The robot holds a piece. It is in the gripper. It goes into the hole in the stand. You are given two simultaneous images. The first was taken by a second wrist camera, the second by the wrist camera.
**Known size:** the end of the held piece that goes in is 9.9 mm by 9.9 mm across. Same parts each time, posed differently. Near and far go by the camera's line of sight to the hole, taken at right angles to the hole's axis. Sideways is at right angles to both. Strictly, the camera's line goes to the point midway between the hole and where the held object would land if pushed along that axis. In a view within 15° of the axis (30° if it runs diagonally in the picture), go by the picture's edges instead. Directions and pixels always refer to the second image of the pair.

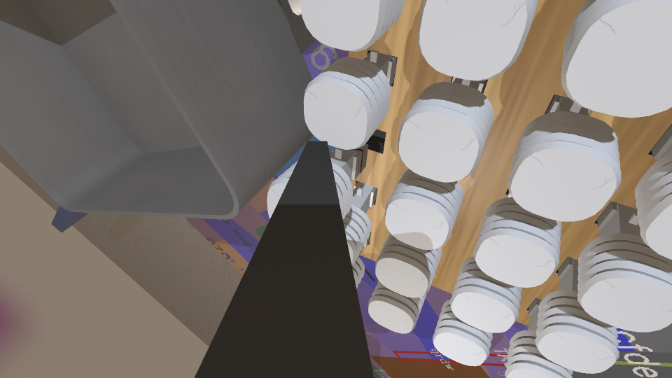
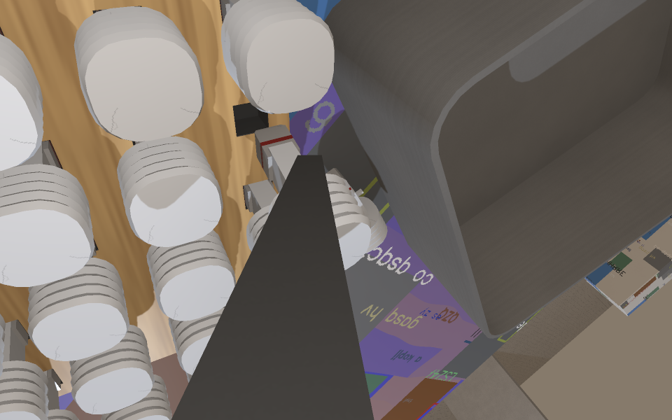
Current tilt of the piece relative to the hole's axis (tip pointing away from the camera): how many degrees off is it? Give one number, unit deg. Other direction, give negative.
-8
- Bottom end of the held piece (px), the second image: [268, 137]
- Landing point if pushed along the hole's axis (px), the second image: [256, 120]
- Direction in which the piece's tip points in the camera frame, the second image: [-0.43, -0.71, 0.56]
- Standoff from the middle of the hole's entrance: 11 mm

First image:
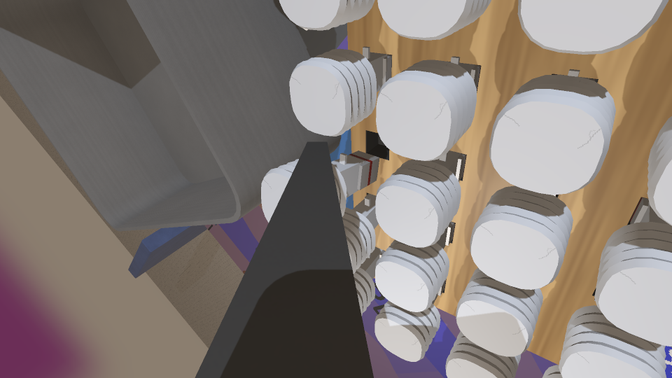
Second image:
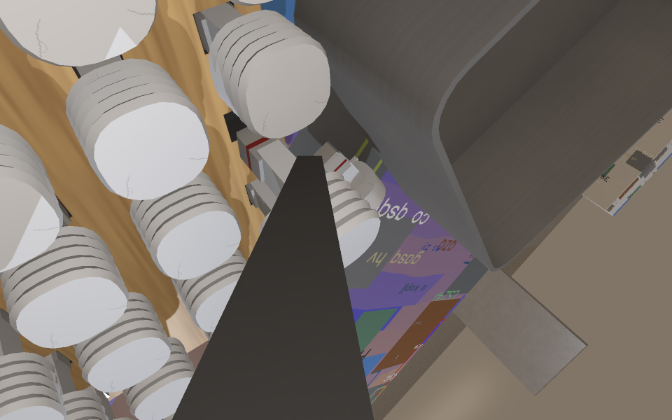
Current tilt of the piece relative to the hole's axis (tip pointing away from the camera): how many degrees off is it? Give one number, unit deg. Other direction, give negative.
-10
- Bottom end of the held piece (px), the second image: [249, 135]
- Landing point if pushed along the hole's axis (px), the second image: [233, 118]
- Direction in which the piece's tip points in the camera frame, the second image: [-0.61, -0.68, 0.40]
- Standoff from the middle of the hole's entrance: 11 mm

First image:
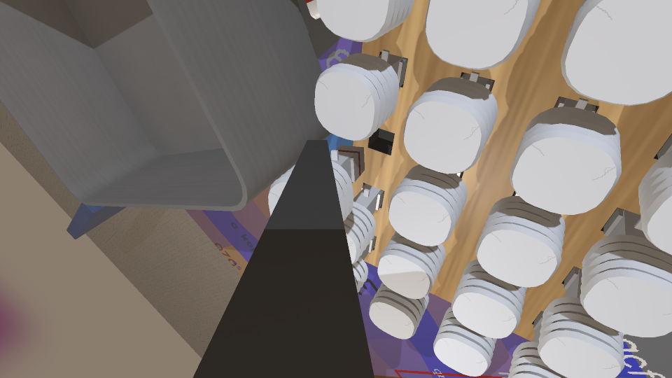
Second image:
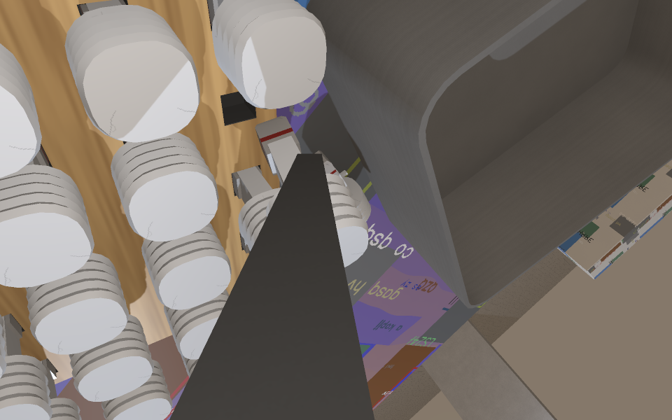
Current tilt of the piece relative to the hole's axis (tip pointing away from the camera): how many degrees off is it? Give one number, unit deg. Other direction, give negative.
-5
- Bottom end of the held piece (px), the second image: [271, 129]
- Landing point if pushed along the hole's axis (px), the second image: [251, 103]
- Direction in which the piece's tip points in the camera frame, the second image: [-0.39, -0.76, 0.52]
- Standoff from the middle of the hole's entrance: 16 mm

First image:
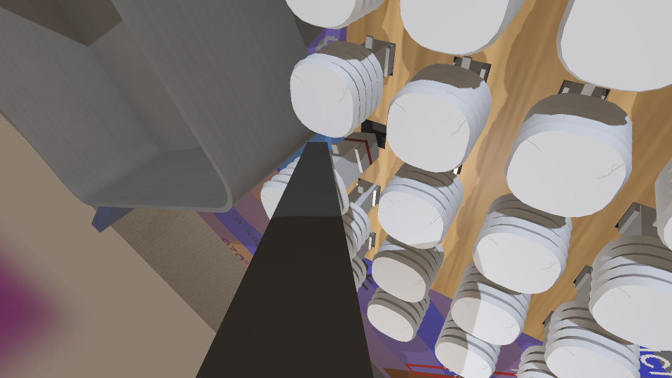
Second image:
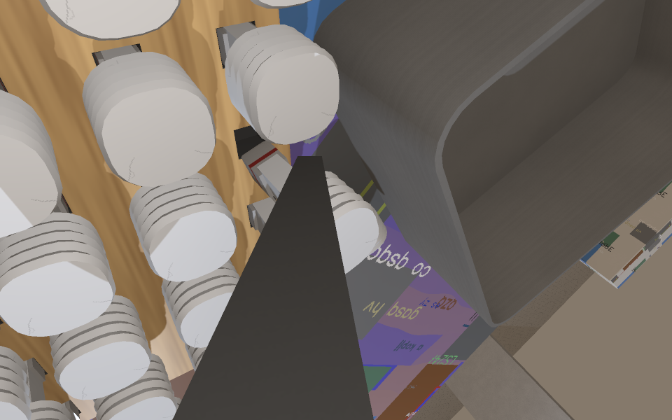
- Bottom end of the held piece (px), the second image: [257, 157]
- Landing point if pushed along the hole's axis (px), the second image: [247, 145]
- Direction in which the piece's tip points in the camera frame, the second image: [-0.57, -0.54, 0.61]
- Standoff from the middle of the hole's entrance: 8 mm
